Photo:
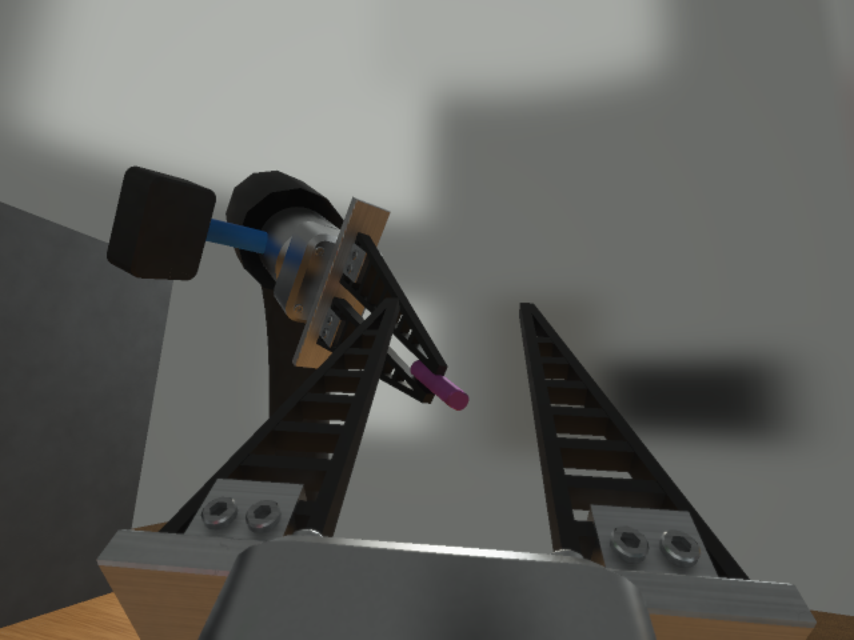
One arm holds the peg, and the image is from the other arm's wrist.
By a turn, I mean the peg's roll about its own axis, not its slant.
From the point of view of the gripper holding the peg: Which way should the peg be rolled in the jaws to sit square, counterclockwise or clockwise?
clockwise
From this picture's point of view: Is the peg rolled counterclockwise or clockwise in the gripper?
clockwise
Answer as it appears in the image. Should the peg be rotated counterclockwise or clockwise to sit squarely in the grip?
counterclockwise
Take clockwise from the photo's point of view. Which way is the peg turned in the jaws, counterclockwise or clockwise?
clockwise
